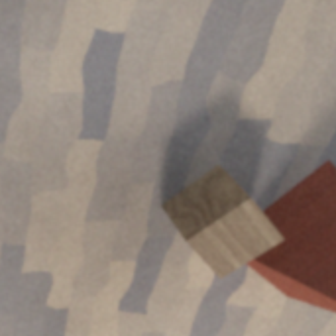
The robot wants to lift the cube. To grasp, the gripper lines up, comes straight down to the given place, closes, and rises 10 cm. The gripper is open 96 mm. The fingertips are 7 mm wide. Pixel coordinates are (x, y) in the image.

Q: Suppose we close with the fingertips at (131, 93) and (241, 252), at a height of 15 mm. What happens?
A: It's held firmly, and lifts cleanly.
